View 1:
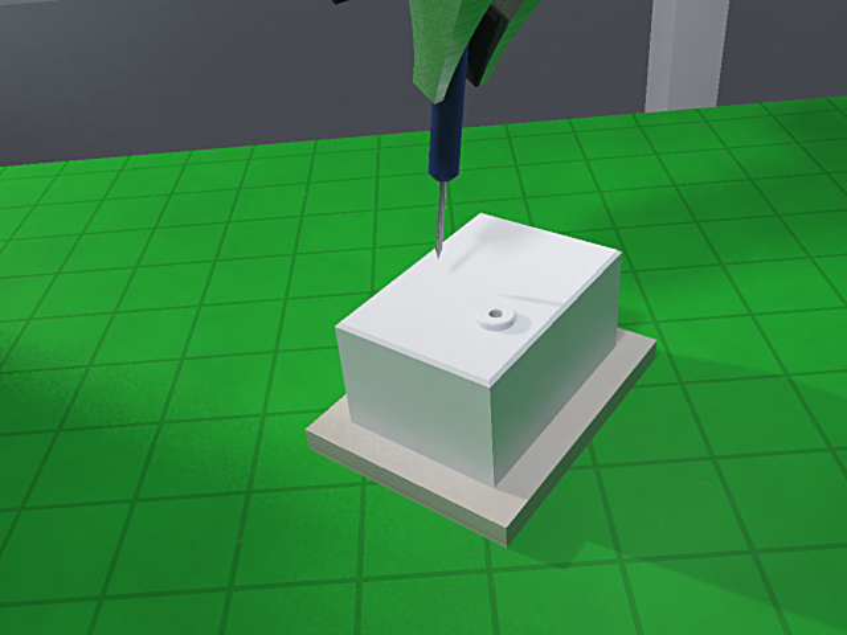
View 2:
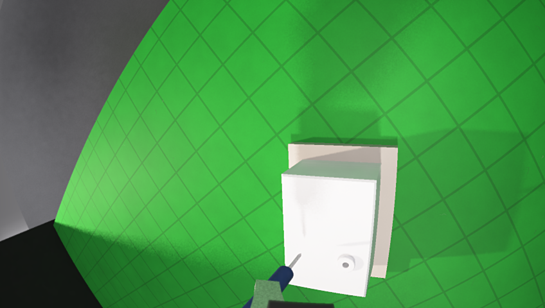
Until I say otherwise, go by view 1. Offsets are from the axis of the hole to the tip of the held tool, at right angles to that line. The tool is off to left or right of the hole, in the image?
Left

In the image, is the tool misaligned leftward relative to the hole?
Yes

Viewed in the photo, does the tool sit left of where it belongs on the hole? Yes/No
Yes

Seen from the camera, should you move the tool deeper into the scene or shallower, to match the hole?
Shallower

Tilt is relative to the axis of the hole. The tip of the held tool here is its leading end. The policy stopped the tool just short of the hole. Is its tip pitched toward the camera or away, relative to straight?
Its tip is pitched toward the camera.

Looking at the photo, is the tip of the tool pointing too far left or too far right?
It's pointing too far left.
